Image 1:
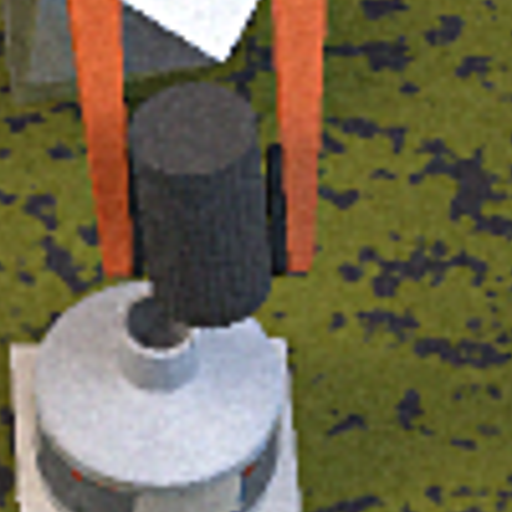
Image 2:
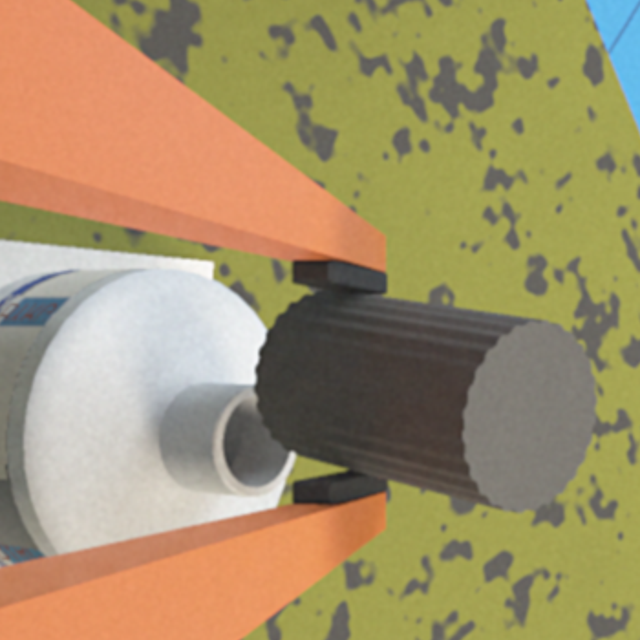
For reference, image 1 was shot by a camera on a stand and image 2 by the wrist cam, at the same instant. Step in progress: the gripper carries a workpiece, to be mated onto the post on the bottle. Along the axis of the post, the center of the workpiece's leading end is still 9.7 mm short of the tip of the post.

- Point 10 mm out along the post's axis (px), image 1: (160, 281)
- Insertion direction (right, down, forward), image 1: [-0.05, 0.40, 0.91]
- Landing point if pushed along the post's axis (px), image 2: (262, 371)
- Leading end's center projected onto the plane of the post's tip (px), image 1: (210, 322)
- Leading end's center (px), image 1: (211, 283)
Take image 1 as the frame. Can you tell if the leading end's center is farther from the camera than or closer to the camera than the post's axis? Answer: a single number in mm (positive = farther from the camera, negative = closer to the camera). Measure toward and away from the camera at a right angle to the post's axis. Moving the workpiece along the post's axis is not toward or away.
0.4
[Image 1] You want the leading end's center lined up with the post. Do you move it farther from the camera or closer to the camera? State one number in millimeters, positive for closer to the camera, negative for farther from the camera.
0.4
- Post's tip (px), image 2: (258, 441)
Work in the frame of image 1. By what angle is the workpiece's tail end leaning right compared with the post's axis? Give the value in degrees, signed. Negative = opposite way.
-7
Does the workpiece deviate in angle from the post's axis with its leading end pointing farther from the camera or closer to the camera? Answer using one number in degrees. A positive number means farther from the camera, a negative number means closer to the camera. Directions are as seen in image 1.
-6
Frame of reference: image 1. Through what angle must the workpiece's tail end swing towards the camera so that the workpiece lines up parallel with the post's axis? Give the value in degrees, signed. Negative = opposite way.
6
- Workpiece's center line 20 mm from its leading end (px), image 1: (200, 187)
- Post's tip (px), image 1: (159, 322)
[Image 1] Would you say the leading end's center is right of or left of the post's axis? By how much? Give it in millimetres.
7.9 mm right
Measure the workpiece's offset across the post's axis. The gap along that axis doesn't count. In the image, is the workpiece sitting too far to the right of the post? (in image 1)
Yes
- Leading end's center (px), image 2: (324, 374)
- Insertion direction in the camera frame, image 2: [-0.83, -0.02, 0.56]
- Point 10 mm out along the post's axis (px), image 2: (321, 446)
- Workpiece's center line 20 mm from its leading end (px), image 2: (448, 399)
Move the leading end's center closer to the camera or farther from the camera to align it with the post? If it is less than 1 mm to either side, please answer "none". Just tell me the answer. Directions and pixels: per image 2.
none
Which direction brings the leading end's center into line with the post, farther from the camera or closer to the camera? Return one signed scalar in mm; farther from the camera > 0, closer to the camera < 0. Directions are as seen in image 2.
0.0
